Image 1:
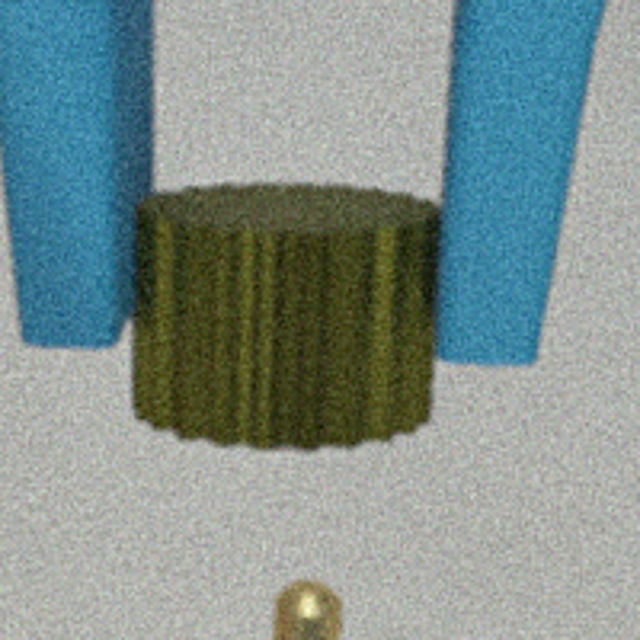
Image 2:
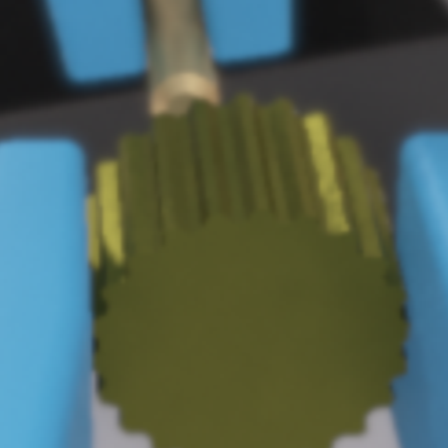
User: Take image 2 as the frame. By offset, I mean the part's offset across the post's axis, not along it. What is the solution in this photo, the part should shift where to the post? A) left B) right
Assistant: A
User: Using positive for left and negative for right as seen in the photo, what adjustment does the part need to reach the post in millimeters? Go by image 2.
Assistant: +2.2 mm
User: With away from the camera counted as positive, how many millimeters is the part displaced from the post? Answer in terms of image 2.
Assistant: 3.3 mm
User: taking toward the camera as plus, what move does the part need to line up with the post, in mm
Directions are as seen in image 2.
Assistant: +3.3 mm
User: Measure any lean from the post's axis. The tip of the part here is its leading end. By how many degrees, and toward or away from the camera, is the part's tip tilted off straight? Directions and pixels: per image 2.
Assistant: 4 degrees, toward the camera.
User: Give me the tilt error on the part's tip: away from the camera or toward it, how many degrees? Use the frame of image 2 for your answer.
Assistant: Toward the camera, 4°
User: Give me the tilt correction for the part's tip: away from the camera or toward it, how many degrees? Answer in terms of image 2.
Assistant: Away from the camera, 4°
